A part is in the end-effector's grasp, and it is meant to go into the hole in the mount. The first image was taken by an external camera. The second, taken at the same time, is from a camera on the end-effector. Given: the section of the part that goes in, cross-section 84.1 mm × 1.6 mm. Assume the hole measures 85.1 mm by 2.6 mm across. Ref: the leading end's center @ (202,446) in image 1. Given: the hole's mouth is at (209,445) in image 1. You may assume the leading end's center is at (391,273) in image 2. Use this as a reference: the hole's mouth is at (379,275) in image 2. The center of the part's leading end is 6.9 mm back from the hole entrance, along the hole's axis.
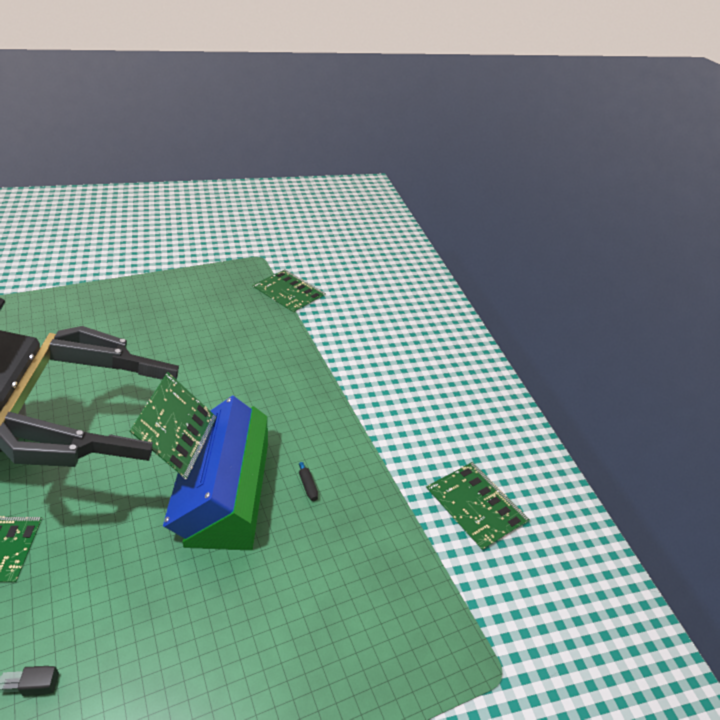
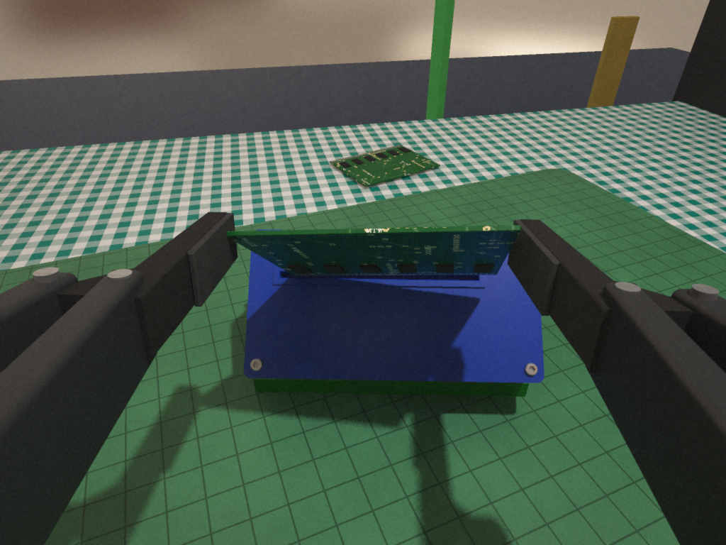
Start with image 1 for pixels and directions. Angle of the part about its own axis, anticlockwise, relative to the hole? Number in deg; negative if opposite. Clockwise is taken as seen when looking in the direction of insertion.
-1
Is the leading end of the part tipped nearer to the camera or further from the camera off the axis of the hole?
nearer
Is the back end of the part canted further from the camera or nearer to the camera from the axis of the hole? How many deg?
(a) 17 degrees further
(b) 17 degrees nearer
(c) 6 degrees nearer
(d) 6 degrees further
d
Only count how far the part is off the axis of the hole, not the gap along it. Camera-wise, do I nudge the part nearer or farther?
farther
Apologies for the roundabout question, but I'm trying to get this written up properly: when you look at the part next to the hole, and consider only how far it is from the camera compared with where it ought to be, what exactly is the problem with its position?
It's too close to the camera
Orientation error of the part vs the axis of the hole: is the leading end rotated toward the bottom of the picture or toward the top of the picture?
down
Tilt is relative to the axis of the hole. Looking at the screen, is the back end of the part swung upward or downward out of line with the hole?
upward
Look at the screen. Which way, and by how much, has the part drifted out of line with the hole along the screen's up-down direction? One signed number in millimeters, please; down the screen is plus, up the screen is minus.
+4 mm
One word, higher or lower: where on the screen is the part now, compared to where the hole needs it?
lower
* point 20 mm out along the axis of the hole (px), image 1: (192,434)
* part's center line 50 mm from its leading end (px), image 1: (161,410)
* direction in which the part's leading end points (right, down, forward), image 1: [0.62, 0.69, 0.38]
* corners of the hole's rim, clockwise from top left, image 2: (282,271), (476,274), (476,280), (282,277)
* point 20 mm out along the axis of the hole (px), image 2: (380,267)
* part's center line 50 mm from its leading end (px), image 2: (372,243)
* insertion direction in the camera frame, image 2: [0.01, 0.18, 0.98]
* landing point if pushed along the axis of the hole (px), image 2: (390,276)
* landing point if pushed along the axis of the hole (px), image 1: (208,449)
